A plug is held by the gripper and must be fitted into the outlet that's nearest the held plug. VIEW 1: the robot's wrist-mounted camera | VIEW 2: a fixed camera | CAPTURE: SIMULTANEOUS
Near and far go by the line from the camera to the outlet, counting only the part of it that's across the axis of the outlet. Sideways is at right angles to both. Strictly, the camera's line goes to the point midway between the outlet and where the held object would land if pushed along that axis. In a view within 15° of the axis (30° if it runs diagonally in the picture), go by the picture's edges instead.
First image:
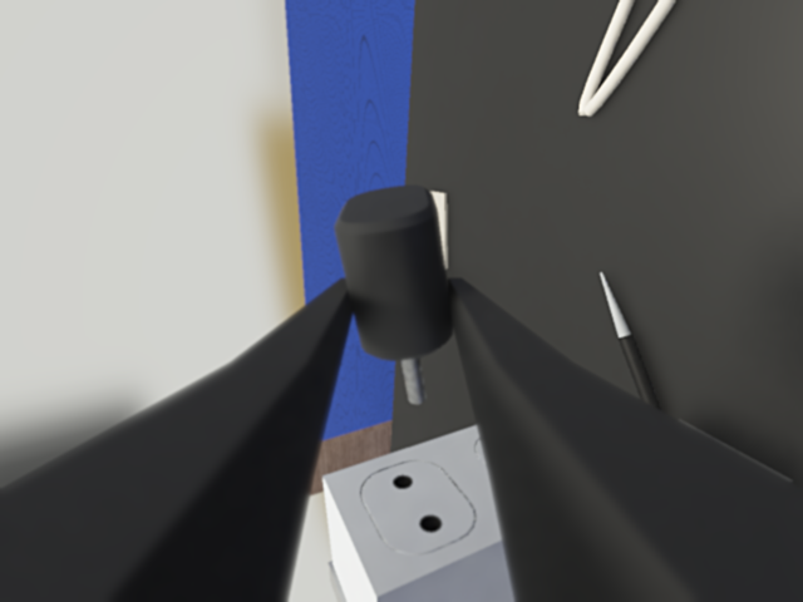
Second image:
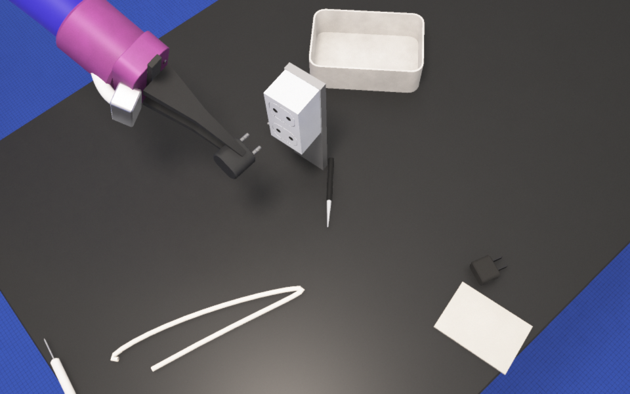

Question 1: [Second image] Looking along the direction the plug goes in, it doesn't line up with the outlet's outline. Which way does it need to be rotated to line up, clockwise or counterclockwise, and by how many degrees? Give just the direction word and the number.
counterclockwise 25
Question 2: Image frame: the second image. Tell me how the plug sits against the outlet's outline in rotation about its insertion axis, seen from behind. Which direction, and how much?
Clockwise, 25 degrees
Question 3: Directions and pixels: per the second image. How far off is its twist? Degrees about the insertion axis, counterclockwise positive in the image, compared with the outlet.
-25
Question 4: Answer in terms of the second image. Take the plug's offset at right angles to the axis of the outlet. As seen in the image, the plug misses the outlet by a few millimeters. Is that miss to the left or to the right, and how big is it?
To the left, 3.4 mm
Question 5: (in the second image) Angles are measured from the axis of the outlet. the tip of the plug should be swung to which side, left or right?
left
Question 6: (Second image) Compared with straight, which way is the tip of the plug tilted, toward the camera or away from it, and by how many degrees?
Away from the camera, 7°
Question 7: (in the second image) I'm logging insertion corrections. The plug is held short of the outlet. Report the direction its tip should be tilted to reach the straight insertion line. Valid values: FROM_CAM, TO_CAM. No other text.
TO_CAM
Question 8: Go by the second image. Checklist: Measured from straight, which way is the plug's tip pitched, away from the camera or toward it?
The tip is pitched 7° away from the camera.
